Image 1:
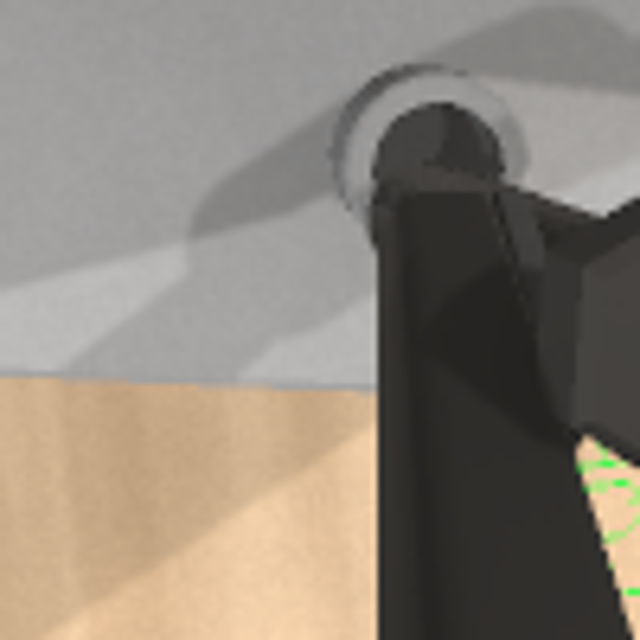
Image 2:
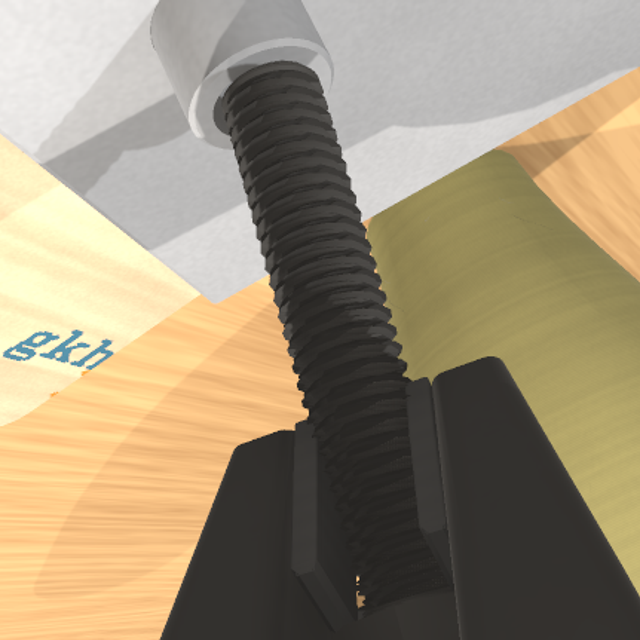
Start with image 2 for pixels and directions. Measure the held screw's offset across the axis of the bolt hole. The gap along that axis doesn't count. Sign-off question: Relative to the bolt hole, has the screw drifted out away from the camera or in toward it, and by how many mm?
In toward the camera, 3.1 mm
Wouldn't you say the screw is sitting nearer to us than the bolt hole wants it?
Yes
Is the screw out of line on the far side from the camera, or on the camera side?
On the camera side, 3.1 mm.
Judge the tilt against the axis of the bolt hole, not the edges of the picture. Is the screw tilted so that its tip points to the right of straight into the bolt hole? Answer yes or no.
yes
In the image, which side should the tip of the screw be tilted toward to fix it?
Left
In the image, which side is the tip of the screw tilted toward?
Right
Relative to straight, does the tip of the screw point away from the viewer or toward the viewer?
toward
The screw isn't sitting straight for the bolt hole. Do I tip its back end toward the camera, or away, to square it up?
Toward
